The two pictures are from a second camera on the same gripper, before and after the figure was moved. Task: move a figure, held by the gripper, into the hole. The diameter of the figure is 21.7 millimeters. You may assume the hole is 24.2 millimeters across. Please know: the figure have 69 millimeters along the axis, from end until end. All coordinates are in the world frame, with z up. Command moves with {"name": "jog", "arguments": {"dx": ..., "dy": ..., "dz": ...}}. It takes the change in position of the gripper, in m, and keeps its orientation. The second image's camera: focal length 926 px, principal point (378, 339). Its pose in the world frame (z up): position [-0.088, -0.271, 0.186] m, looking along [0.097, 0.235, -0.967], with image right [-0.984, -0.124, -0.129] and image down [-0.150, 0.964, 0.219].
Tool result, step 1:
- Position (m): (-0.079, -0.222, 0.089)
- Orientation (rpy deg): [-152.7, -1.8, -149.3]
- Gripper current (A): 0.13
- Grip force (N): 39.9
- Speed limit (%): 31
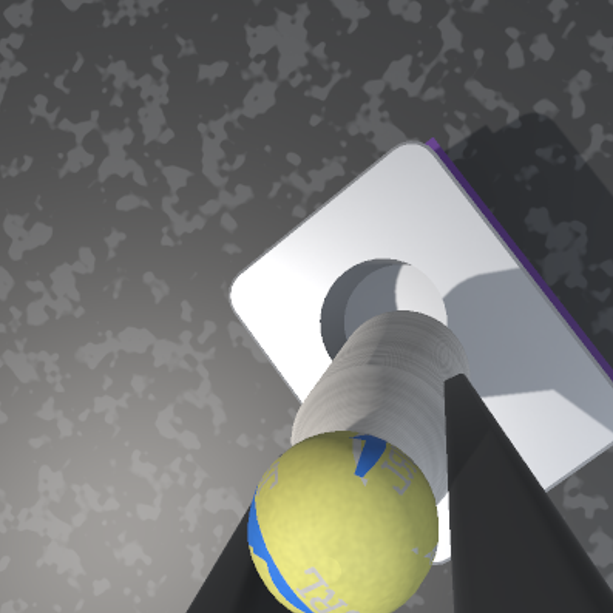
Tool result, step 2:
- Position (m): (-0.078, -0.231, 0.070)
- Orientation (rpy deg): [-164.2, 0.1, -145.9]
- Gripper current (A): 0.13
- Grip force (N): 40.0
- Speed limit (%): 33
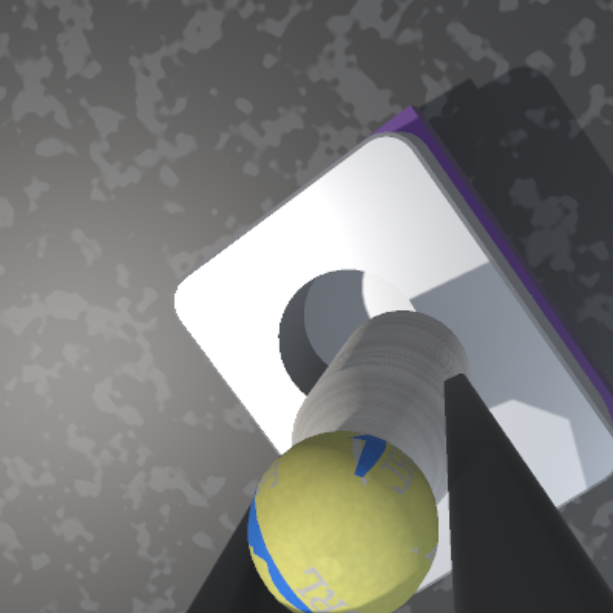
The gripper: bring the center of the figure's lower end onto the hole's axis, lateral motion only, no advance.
{"name": "jog", "arguments": {"dx": 0.010, "dy": -0.004, "dz": 0.000}}
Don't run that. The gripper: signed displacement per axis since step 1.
(0.001, -0.009, -0.019)
